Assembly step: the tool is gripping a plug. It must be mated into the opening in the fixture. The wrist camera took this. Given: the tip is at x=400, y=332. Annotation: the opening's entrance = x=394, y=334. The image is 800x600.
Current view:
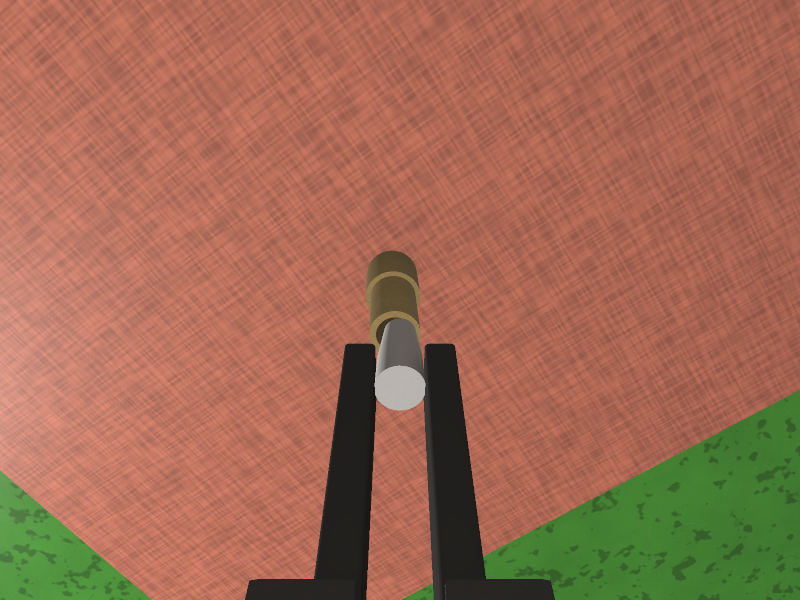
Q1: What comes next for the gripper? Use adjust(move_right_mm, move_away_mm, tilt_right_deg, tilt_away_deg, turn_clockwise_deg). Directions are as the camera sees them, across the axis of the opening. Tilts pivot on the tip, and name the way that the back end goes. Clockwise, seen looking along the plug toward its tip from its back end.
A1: adjust(-1.8, 12.0, 2, 0, 0)

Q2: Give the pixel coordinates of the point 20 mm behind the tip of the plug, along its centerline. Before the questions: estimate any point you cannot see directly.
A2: x=400, y=362

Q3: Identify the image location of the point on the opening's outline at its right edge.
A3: x=413, y=333

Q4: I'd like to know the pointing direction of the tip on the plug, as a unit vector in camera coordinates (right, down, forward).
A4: [0.00, -0.40, 0.92]

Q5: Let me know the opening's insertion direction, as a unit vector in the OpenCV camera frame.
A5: [-0.03, -0.39, 0.92]

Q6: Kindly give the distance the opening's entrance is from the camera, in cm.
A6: 23.4 cm

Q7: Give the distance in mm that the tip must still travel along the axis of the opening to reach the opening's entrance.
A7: 23.3 mm

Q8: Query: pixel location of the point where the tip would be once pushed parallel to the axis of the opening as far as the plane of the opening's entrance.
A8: x=398, y=304

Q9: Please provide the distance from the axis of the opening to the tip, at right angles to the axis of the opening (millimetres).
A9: 12.2
